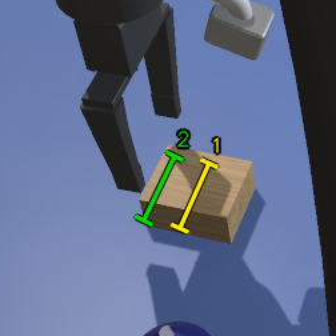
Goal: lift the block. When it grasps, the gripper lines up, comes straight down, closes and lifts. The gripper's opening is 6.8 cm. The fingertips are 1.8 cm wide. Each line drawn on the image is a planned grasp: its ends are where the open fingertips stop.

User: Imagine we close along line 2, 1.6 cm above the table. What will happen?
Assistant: It's held firmly, and lifts cleanly.
